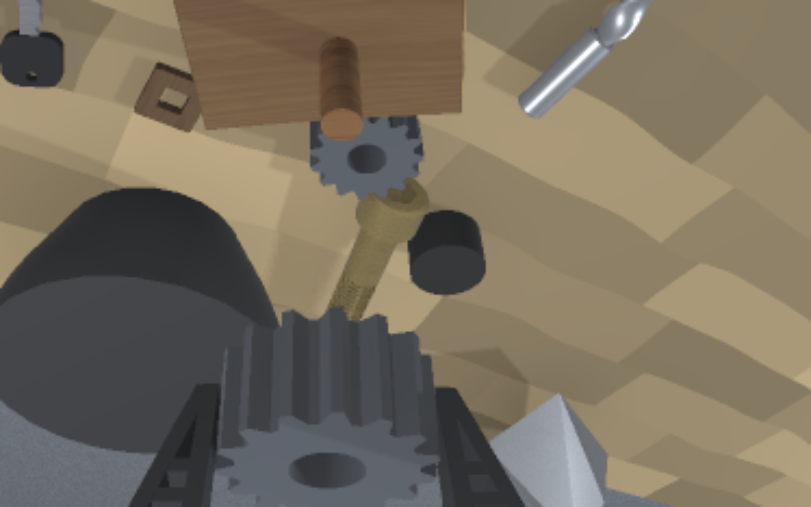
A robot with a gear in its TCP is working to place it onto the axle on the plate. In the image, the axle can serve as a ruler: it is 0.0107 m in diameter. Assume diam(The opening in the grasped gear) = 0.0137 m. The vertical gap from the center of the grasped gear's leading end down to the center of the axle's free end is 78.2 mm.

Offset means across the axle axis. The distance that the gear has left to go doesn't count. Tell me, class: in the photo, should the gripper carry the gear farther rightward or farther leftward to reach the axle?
It should carry it farther rightward.
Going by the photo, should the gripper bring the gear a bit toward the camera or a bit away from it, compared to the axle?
A bit away from the camera, 5.1 mm.
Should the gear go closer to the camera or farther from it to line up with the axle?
Farther
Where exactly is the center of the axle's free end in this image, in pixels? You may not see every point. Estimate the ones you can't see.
x=341, y=125
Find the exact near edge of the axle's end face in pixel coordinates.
x=341, y=108
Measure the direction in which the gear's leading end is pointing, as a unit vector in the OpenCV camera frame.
[0.02, -0.86, 0.50]
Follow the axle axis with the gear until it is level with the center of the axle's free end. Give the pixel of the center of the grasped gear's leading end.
x=323, y=109
